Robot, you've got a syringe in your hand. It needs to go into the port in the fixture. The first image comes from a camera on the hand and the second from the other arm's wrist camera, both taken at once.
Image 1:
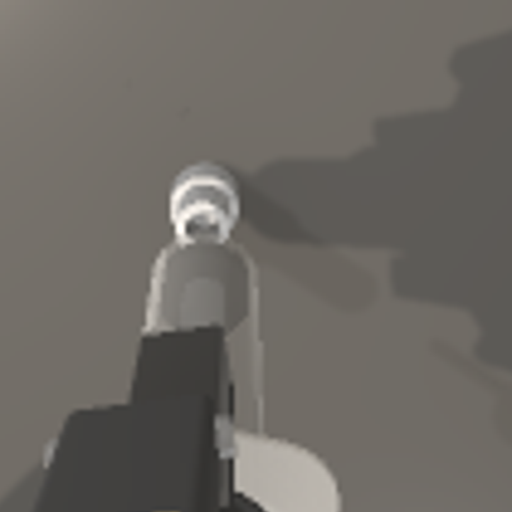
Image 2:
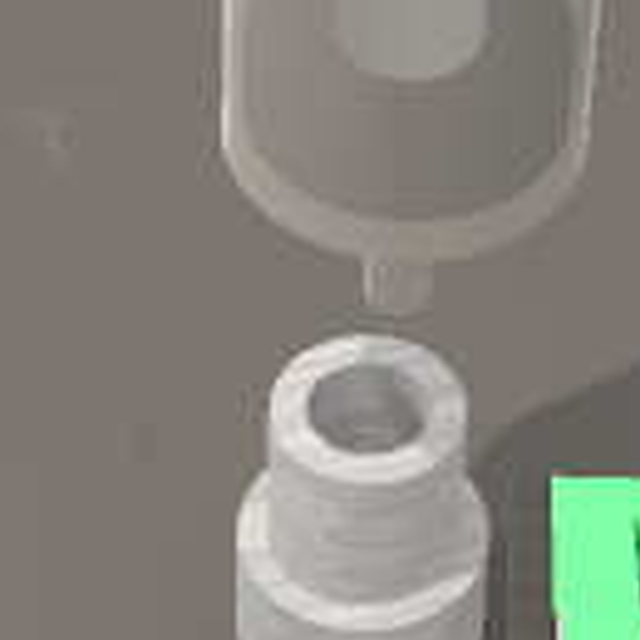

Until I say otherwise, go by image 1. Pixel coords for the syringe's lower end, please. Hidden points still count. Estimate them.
(206,252)

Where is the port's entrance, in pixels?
(202,228)

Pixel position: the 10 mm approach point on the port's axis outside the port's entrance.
(201,245)

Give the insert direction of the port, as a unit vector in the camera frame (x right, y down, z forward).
[0.01, -0.38, 0.92]

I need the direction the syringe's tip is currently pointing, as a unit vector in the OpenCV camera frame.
[0.00, -0.39, 0.92]

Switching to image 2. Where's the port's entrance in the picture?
(368,408)

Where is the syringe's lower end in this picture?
(396,290)

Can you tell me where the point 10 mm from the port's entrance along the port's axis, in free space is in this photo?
(372,299)

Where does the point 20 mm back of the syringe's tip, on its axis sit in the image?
(408,54)

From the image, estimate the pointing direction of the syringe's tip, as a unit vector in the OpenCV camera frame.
[-0.06, 0.79, 0.61]

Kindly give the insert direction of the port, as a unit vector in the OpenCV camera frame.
[-0.05, 0.79, 0.61]

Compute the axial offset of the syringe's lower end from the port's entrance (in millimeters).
11.1 mm

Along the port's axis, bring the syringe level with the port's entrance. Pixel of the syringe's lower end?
(391,412)

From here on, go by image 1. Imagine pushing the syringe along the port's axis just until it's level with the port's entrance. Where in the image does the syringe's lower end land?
(207,232)

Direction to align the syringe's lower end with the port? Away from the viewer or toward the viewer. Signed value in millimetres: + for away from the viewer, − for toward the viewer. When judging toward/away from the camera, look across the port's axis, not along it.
-1.0

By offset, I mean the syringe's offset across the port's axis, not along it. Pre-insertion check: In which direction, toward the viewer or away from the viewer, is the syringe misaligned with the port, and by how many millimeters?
Away from the viewer, 1.0 mm

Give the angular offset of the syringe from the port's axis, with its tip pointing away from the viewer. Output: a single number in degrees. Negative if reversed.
-0.4

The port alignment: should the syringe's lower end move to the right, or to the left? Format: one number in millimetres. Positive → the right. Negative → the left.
-1.1

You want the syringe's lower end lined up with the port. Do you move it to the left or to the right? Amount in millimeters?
left, 1.1 mm

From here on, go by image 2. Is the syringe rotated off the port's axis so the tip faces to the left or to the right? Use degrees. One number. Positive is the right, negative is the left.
-0.3
